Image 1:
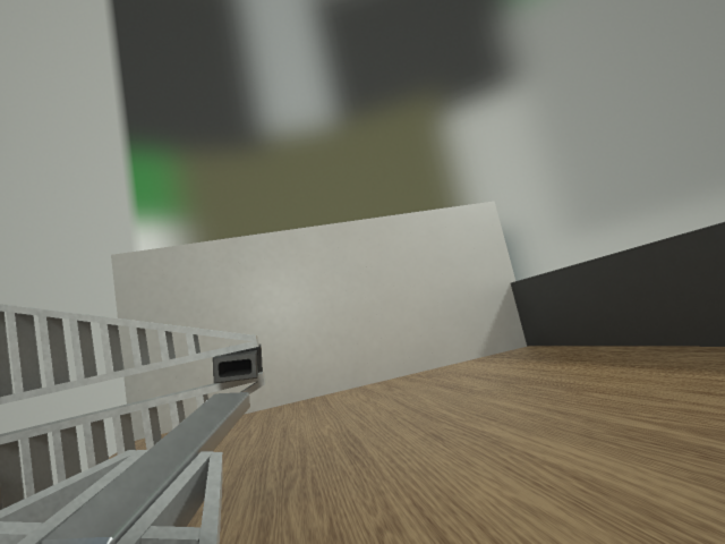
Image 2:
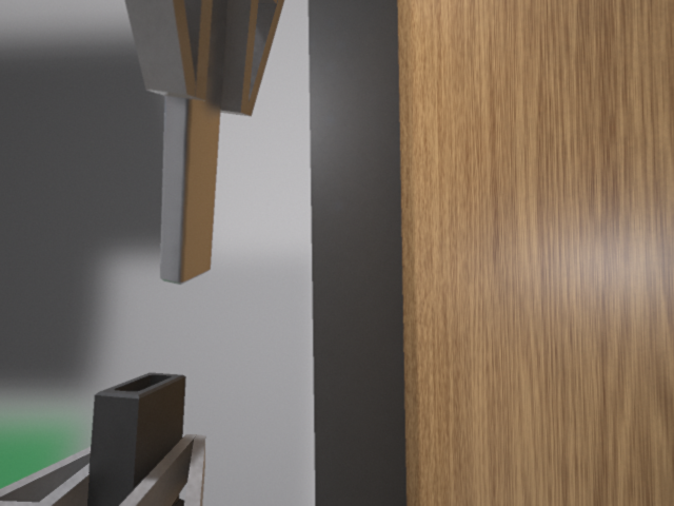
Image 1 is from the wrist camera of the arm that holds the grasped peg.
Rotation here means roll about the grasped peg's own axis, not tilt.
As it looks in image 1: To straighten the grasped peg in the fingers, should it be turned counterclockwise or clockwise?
clockwise
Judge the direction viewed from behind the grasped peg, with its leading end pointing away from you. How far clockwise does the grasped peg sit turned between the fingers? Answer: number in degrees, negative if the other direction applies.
-4
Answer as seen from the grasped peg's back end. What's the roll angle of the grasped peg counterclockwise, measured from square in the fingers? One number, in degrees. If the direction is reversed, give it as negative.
+4
